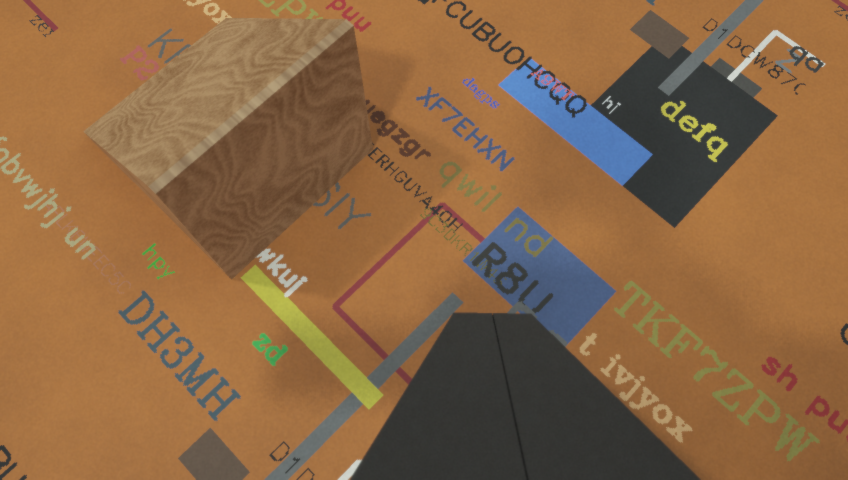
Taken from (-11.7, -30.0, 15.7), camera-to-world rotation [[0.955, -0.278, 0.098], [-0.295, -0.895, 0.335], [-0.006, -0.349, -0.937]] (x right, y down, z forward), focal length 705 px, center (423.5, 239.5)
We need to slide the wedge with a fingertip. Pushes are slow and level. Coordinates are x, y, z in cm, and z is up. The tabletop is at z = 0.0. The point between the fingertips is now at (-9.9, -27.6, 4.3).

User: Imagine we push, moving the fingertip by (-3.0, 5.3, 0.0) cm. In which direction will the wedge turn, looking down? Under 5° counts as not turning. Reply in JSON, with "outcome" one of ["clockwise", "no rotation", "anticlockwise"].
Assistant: {"outcome": "no rotation"}
